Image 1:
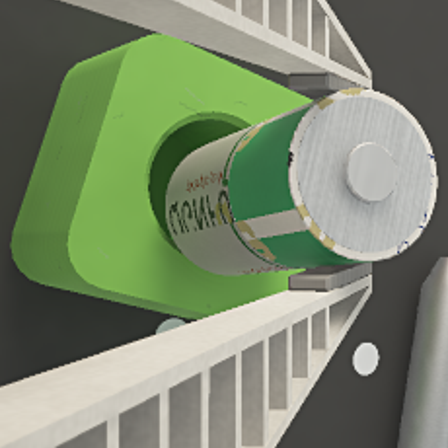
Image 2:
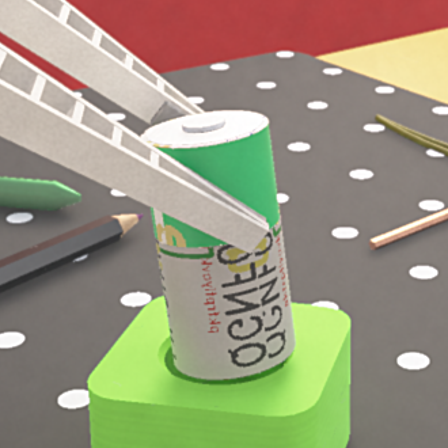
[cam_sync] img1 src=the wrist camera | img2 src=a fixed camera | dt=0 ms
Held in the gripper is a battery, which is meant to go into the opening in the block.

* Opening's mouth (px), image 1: (217, 186)
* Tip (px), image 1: (231, 208)
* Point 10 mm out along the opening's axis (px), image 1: (244, 183)
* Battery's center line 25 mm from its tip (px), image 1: (290, 193)
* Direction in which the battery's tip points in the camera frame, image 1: [-0.61, 0.14, 0.78]
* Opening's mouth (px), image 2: (226, 350)
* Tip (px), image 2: (235, 352)
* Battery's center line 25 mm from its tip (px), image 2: (220, 242)
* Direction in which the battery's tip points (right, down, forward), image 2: [0.10, 0.97, 0.23]
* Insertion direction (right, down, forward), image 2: [-0.02, 0.96, 0.28]
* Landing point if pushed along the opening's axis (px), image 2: (235, 359)
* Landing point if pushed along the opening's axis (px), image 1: (226, 208)
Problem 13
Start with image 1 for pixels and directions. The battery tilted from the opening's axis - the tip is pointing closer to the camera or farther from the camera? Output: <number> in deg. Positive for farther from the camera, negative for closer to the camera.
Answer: 6
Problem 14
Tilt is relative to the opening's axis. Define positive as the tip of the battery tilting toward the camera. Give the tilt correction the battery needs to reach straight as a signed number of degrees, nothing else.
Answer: 6
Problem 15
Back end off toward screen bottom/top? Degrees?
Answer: Toward screen top, 4°
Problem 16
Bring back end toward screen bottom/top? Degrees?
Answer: Toward screen bottom, 4°
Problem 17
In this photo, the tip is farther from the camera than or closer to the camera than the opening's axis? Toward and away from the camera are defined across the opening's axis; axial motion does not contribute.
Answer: Farther
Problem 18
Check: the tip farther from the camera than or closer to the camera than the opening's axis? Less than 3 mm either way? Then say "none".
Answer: none
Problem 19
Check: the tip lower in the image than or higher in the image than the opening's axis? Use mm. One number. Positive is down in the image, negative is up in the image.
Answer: 4.3
